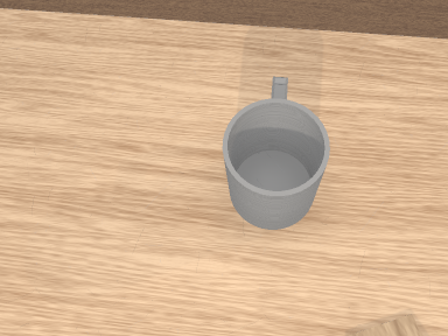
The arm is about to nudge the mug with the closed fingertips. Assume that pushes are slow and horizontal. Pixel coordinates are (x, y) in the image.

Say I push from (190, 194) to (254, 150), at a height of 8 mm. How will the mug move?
It slides, and turns clockwise by about 30° (seen from above).
